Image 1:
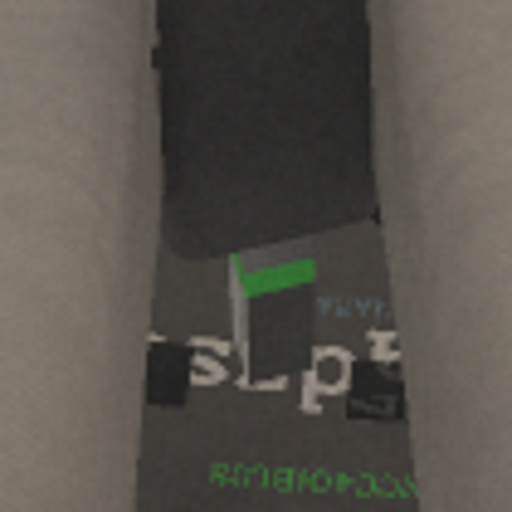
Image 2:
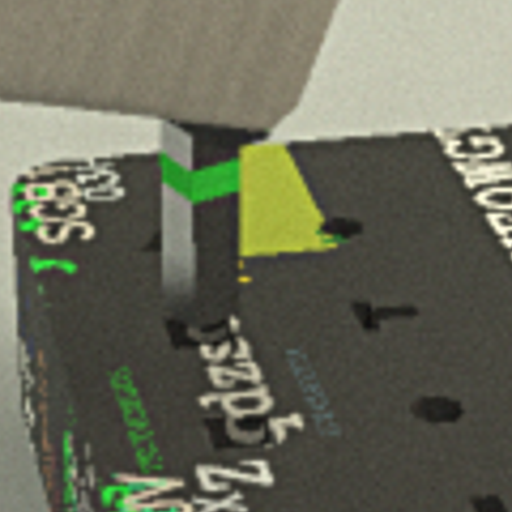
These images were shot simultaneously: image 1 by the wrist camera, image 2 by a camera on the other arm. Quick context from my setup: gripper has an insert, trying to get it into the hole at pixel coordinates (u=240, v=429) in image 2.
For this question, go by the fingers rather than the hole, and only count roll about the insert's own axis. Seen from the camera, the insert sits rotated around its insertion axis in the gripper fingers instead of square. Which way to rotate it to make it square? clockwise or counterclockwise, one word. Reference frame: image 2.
clockwise

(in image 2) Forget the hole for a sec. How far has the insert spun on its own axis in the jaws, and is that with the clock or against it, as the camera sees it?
15 degrees against the clock

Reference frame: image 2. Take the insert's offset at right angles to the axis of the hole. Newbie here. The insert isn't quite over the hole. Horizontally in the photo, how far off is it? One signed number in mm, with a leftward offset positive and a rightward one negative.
+2.5 mm

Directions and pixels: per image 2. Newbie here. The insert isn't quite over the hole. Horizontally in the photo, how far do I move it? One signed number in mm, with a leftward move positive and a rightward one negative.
-2.5 mm

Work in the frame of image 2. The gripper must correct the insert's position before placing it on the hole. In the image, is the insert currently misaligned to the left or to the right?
To the left

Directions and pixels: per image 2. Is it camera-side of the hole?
No.

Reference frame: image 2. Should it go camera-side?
Yes.

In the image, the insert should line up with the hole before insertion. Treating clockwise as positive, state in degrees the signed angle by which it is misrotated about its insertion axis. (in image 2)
-22°

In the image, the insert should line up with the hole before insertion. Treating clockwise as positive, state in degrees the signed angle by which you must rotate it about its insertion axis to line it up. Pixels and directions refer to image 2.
+22°

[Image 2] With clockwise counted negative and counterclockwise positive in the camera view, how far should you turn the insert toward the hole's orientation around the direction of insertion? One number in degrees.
-22°
